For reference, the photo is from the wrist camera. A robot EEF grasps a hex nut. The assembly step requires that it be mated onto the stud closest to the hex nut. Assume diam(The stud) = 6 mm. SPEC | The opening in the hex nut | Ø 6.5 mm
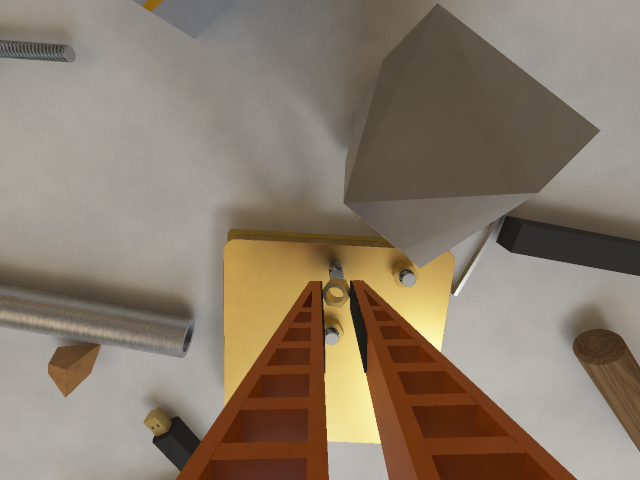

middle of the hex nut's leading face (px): (337, 289)
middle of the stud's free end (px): (336, 276)
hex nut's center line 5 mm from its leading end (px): (335, 295)
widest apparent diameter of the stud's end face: 14 px
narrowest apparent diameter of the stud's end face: 13 px
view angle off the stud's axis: 20 deg
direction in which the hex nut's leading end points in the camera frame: [0.26, -0.29, 0.92]
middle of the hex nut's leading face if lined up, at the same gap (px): (337, 283)
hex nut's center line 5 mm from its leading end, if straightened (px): (338, 294)
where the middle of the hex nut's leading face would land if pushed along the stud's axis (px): (336, 282)

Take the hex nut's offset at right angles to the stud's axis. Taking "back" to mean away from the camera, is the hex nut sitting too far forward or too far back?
too far back

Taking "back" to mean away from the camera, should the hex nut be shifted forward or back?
forward

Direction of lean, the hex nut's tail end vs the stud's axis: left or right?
left

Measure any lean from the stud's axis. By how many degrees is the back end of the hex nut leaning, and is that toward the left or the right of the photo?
16°, toward the left.
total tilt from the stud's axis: 16 deg
